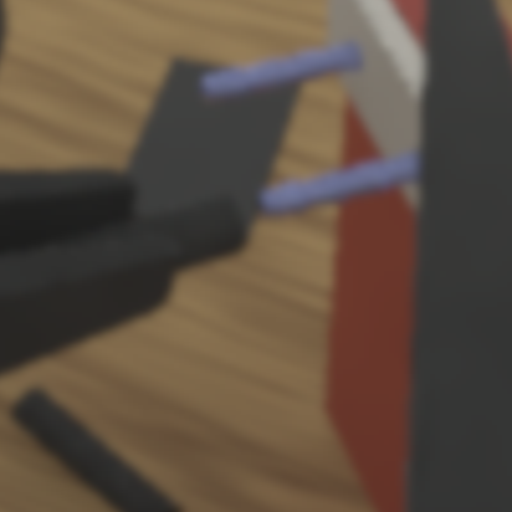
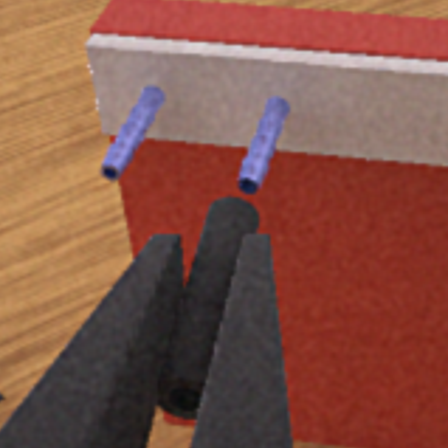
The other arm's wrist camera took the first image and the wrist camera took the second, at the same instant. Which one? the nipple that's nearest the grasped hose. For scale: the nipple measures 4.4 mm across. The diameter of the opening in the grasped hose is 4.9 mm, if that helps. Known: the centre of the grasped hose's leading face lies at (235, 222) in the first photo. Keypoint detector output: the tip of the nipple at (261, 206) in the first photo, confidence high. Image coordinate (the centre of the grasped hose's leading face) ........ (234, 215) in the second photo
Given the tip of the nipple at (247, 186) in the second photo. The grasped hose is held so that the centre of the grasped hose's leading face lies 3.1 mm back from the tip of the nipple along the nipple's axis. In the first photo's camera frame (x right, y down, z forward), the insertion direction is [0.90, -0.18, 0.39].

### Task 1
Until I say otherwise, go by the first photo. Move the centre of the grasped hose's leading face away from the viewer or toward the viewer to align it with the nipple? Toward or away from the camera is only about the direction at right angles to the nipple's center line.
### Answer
toward

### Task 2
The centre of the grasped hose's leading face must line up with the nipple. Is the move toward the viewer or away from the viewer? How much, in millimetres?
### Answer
toward, 4.1 mm

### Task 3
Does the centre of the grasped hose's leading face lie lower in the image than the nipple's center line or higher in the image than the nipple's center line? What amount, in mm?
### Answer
lower, 1.1 mm

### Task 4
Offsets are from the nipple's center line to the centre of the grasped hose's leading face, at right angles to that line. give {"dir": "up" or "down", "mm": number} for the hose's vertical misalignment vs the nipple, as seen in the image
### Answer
{"dir": "down", "mm": 1.1}
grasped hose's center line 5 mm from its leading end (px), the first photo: (200, 232)
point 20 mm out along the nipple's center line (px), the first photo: (116, 243)
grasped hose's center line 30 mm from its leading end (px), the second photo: (196, 357)
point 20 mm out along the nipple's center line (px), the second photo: (215, 272)
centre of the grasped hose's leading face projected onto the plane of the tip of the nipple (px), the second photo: (238, 203)
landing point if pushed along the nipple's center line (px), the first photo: (256, 216)
